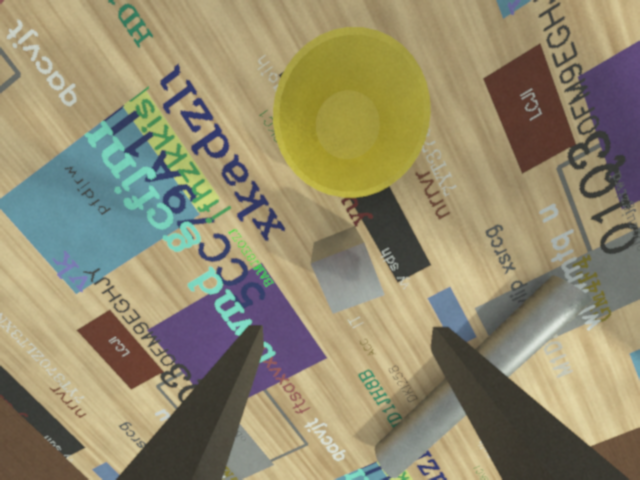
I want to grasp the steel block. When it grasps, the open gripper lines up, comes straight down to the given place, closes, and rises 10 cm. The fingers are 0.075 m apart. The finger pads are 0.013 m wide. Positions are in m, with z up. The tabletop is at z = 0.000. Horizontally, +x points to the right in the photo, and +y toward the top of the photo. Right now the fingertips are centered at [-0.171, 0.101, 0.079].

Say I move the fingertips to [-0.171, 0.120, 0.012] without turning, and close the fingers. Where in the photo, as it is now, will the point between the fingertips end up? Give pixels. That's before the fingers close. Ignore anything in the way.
[339, 252]

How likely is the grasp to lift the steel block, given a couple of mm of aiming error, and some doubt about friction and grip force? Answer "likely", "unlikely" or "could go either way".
likely
